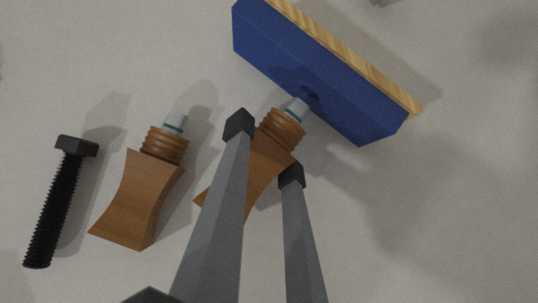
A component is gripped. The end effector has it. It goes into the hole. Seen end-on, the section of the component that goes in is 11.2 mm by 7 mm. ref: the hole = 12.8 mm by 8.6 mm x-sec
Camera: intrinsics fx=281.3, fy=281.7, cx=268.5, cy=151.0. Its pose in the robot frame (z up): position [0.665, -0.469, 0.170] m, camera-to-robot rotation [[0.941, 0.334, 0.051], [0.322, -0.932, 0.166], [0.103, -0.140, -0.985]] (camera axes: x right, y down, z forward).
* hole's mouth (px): (310, 93)
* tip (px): (302, 103)
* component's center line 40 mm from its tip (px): (256, 163)
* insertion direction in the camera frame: [0.60, -0.78, 0.17]
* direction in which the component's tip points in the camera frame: [0.60, -0.78, 0.16]
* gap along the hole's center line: 9 mm
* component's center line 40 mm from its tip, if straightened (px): (256, 162)
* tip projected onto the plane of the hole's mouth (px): (312, 90)

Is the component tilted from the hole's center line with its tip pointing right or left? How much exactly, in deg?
0°

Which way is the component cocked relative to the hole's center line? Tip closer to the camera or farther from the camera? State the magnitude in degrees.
closer, 1°

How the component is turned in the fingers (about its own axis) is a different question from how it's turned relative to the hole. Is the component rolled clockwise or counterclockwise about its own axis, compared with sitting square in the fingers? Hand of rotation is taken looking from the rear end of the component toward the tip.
counterclockwise

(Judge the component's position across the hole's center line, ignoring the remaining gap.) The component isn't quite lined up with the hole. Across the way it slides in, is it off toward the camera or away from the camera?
toward

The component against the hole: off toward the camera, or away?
toward the camera

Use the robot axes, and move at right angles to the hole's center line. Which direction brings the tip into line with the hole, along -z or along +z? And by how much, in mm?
-z, 5 mm

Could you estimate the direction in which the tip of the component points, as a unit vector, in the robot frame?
[0.31, 0.95, 0.02]

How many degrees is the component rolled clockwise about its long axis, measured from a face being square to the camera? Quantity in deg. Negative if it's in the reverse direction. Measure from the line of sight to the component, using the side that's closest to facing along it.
5

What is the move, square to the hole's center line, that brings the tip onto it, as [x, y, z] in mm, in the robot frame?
[0.0, 0.0, -5.4]

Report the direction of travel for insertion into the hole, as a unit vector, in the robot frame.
[0.32, 0.95, 0.00]
